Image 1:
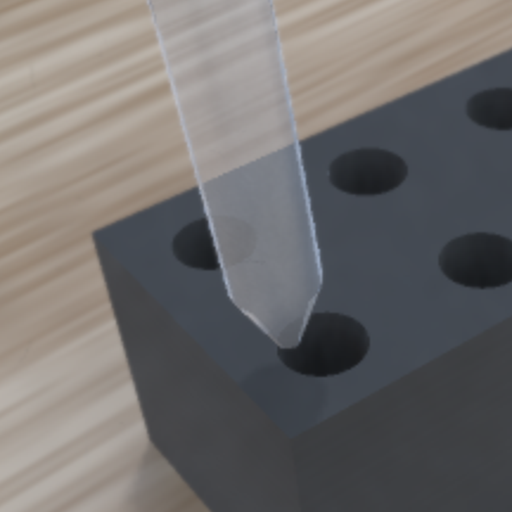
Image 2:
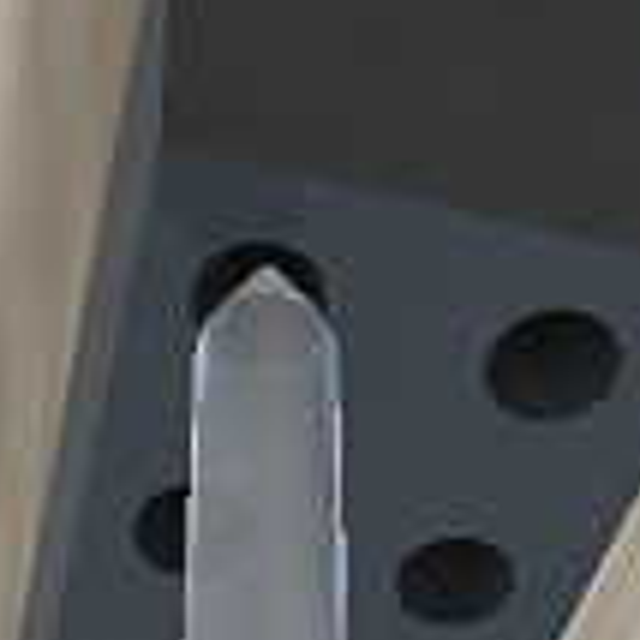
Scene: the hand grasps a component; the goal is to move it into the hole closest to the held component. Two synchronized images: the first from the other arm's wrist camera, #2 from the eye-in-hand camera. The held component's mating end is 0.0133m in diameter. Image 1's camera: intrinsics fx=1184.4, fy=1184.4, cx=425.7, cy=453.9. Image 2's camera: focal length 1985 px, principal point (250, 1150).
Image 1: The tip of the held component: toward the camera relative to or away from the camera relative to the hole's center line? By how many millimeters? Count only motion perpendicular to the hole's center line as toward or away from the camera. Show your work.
Image 1: leading end at (288, 340), hole at (323, 343)
Image 2: leading end at (267, 282), hole at (259, 304)
Let g be the gap along the axis, d the offset away from image 1's camera, and s the offset to the right in image 1
s ≈ -5.0 mm
In image 1 it looks 0.9 mm out along the axis: 0.73 g + 0.68 d + 0.01 s = 0.9
In image 2 it looks 0.7 mm across the axis (right is positive): 0.73 d - 0.68 s = 0.7
Solving: g = 4.7 mm, d = -3.7 mm
Answer: 3.7 mm toward
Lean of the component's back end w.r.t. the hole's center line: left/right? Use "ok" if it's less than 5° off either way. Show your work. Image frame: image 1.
Leading end at (288, 340)
50 mm back along its center line: (218, 34)
If it were straight, that would be at (244, 18)
The difference has a component of 27.1 px left
At about 8.91 px/mm, that's 27.1 / 8.91 = 3.0 mm
Its back end leans asin(3.0 / 50) = 3° that way, so its leading end points right
Answer: ok
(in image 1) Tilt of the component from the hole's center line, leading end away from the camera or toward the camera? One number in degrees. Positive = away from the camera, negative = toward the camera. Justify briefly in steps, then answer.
If it were straight, the component would be seen about 47° from end-on
It's seen about 44° from end-on
Its back end leans 47 - 44 = 3° toward the camera, so its leading end points away from the camera
Answer: 3
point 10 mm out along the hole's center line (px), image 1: (317, 292)
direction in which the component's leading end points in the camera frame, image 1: [0.07, 0.61, 0.79]
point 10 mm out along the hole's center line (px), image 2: (258, 372)
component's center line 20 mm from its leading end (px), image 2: (266, 412)
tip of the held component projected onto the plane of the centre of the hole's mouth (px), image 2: (267, 250)
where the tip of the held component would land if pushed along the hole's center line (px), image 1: (291, 363)
